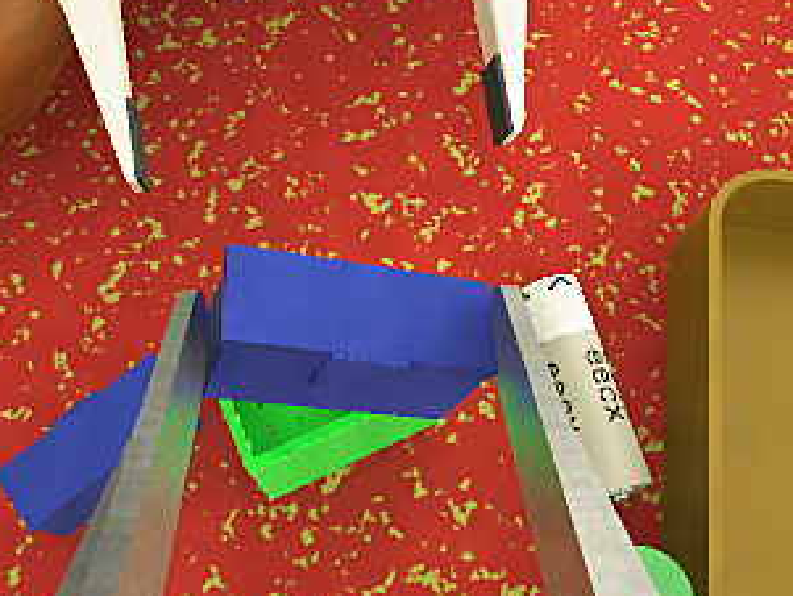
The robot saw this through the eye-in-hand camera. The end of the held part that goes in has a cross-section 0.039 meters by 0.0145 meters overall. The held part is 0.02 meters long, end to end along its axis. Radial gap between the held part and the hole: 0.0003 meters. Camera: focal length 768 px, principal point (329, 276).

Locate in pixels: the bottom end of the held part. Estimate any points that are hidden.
(324, 367)
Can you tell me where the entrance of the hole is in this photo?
(335, 376)
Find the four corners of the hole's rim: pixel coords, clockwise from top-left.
(223, 384), (410, 302), (446, 369), (253, 457)
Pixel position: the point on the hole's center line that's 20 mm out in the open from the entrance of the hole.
(332, 343)
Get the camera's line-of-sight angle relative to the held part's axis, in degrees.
31 deg
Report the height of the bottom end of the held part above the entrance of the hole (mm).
21 mm
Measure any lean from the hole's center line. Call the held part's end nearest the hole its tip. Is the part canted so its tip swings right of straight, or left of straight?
Left
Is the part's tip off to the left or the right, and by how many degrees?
The left, 20°
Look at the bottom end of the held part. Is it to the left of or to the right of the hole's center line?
Left
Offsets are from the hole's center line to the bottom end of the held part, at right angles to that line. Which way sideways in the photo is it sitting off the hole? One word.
left
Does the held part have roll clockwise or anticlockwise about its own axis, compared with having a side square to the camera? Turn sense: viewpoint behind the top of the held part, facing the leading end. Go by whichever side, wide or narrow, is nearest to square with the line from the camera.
Anticlockwise
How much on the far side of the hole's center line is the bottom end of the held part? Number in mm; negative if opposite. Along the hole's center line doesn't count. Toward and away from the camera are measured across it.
-4
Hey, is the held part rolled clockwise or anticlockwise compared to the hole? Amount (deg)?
Clockwise, 24 deg
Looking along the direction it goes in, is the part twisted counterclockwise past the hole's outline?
No.
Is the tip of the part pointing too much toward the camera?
Yes
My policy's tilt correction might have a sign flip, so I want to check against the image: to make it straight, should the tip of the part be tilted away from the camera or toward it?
The tip should be tilted away from the camera.
